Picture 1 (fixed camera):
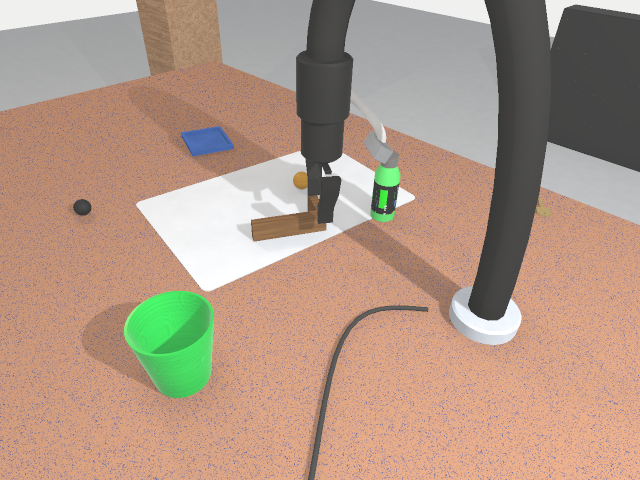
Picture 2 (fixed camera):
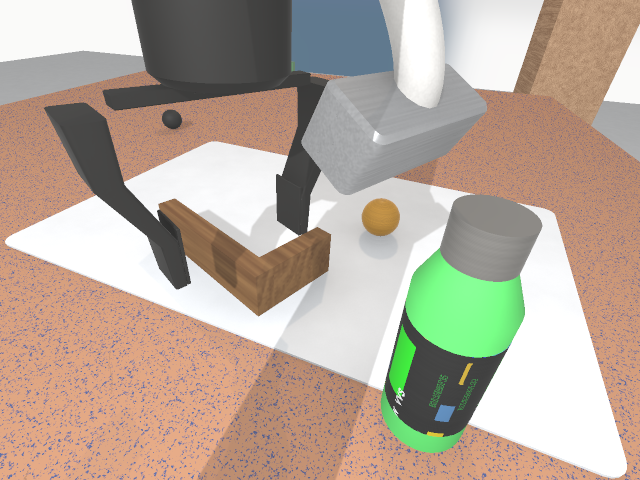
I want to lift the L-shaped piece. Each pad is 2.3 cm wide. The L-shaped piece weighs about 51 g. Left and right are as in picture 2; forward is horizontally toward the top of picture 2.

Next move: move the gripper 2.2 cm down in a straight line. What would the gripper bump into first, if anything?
The L-shaped piece
